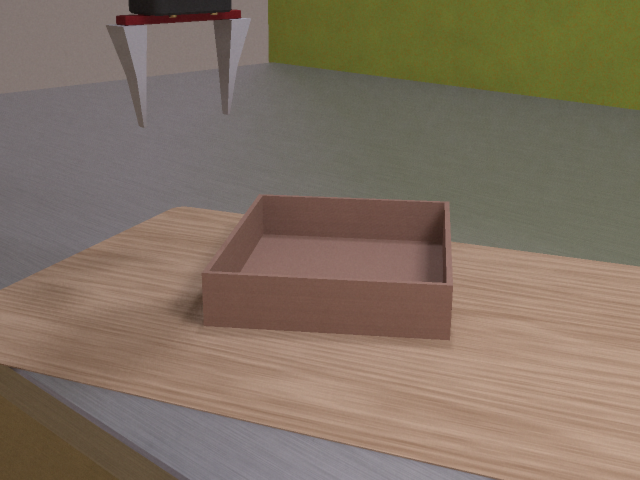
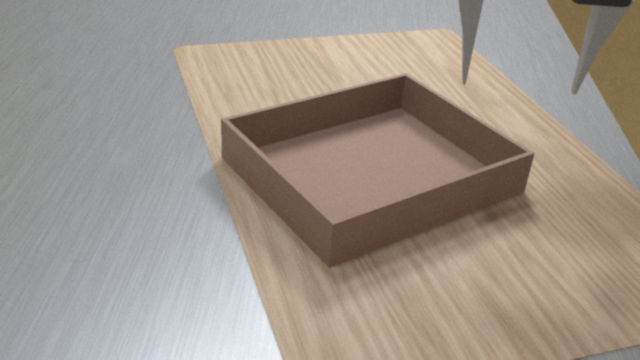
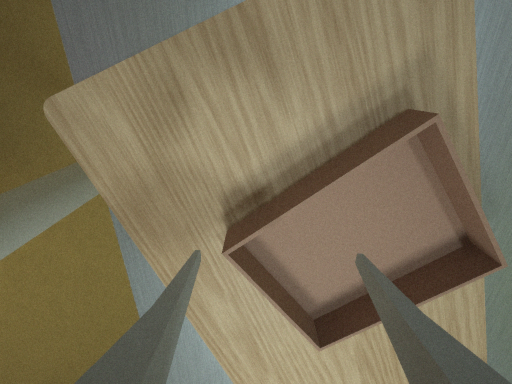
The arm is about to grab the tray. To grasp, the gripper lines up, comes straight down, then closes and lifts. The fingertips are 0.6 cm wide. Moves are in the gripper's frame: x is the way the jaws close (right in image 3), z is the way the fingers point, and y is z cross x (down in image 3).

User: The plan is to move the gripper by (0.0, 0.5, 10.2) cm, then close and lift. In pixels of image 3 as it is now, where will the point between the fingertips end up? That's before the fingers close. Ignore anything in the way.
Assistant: (269, 183)

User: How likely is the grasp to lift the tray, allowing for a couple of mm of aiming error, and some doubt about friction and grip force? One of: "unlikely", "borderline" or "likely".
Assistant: unlikely
